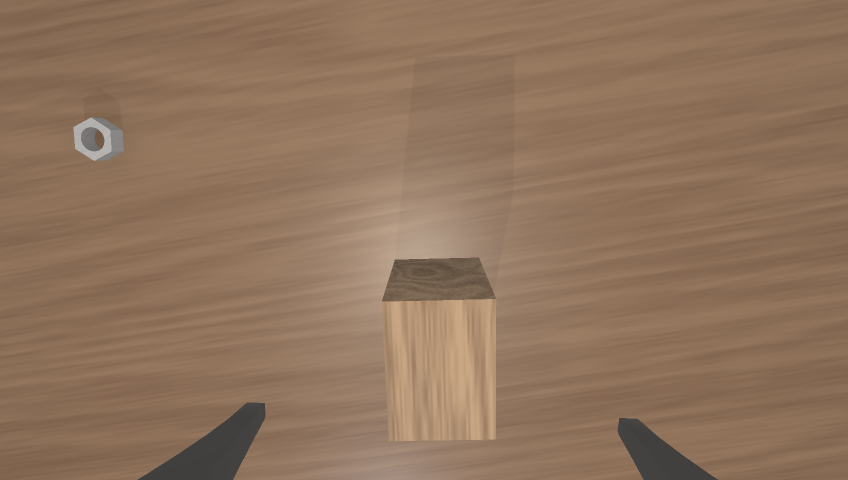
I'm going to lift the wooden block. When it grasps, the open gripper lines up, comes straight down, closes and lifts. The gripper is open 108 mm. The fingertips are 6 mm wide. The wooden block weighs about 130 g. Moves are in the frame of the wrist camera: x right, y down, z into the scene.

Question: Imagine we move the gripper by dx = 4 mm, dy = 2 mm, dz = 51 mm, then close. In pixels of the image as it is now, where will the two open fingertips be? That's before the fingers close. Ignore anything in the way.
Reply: [317, 368] and [577, 379]

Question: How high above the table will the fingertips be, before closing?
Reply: 78 mm

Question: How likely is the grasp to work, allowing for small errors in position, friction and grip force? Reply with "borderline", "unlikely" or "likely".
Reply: unlikely
